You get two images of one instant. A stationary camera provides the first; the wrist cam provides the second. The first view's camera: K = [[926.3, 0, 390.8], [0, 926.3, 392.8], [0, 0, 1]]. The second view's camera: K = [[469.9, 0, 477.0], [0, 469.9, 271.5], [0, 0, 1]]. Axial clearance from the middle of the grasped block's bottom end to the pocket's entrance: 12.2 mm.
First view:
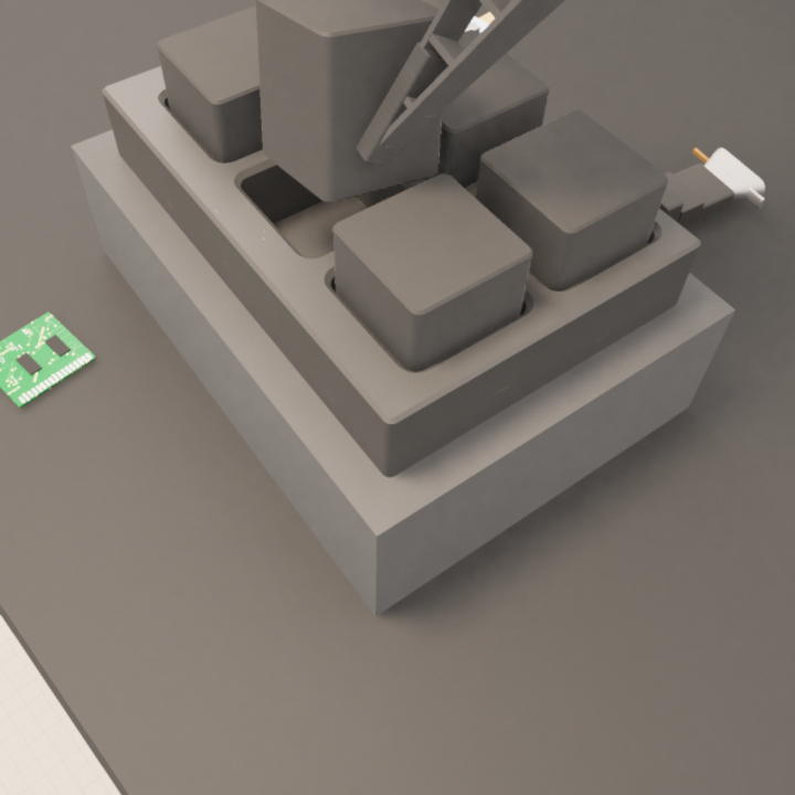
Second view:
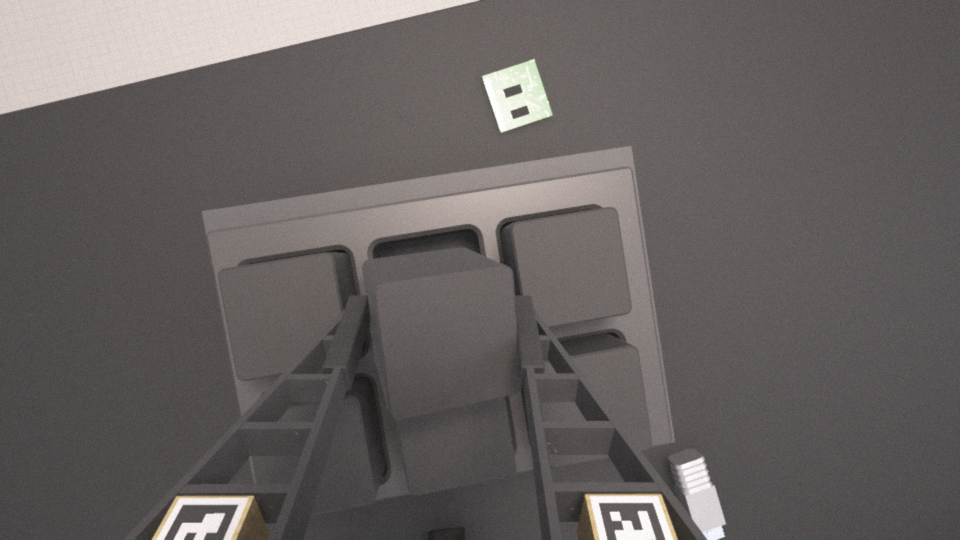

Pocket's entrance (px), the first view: (329, 190)
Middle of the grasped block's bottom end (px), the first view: (349, 164)
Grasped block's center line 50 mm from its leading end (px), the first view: (351, 9)
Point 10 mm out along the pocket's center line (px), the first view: (327, 167)
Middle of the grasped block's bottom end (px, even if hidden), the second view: (422, 305)
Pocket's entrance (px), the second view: (432, 288)
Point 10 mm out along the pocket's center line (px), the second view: (432, 290)
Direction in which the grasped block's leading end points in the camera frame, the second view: [-0.30, -0.17, 0.94]
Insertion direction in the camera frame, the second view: [-0.07, -0.03, 1.00]
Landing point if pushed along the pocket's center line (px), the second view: (423, 302)
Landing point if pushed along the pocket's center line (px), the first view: (350, 192)
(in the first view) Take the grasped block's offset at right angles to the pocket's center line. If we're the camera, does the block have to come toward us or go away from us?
away from us
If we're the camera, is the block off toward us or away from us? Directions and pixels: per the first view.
toward us
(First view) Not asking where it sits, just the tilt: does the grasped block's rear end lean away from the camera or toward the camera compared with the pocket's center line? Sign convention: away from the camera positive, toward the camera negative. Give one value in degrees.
16
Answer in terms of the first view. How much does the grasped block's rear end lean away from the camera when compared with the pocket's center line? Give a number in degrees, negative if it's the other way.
16
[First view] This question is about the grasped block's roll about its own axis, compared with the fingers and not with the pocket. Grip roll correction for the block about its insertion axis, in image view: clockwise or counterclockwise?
clockwise
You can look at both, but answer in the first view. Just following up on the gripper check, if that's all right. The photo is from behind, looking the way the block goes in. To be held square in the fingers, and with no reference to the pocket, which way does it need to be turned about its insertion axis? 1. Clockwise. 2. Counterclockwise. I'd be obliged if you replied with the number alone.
1
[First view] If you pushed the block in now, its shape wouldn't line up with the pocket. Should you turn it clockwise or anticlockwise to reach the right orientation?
Turn it anticlockwise.
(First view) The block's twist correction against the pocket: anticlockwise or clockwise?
The twist correction is anticlockwise.
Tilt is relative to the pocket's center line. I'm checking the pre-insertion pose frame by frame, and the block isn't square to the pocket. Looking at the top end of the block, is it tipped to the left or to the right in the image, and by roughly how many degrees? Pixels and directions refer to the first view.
To the right, about 2°
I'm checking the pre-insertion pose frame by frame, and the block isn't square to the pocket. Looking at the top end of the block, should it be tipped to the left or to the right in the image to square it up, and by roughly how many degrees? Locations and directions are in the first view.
To the left, about 2°
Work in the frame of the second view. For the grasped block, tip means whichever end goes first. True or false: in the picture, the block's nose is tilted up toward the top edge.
True
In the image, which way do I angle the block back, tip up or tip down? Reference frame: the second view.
Tip down
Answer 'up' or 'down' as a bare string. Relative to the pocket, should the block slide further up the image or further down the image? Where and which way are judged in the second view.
up
